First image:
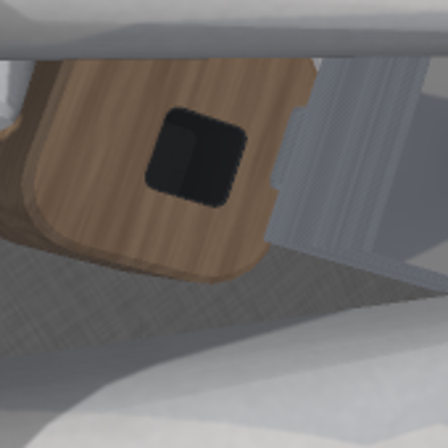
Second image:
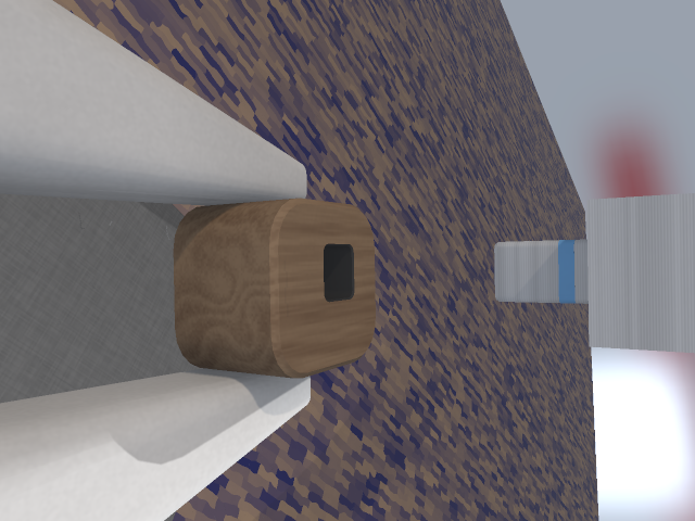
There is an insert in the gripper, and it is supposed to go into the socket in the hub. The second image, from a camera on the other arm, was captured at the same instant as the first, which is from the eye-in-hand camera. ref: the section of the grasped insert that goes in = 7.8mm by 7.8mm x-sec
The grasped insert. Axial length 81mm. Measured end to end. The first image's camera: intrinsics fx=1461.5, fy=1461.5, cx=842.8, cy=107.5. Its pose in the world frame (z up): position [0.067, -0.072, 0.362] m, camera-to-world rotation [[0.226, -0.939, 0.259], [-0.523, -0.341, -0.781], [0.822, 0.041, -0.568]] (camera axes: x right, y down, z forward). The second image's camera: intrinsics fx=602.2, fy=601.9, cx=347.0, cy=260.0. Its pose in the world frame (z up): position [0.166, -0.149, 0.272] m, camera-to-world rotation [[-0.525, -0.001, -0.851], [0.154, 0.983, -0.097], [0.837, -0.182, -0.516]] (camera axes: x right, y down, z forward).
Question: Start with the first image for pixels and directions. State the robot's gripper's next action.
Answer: It's lined up and straight, so guide it straight in.
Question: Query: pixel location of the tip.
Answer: (317, 158)
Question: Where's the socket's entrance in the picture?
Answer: (197, 157)
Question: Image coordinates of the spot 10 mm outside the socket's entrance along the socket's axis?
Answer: (239, 158)
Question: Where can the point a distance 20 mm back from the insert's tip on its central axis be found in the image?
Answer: (432, 160)
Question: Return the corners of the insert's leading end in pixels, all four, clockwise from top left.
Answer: (292, 104), (367, 131), (342, 211), (264, 186)
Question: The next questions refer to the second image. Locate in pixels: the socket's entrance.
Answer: (339, 272)
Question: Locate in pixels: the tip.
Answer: (503, 271)
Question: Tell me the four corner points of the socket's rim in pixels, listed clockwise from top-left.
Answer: (324, 245), (352, 245), (353, 297), (325, 300)
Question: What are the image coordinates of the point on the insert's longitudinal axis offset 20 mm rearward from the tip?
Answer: (671, 270)
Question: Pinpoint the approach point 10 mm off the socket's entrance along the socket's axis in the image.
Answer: (396, 272)
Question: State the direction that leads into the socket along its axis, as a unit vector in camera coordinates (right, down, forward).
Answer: [-0.85, 0.01, 0.52]
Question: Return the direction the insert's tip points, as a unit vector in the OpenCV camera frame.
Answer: [-0.85, 0.01, 0.52]
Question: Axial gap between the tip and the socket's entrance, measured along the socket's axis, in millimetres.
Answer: 26 mm
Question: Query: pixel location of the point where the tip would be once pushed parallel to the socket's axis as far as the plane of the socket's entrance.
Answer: (339, 271)
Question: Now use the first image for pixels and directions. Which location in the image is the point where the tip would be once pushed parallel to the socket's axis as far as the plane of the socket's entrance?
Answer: (198, 156)
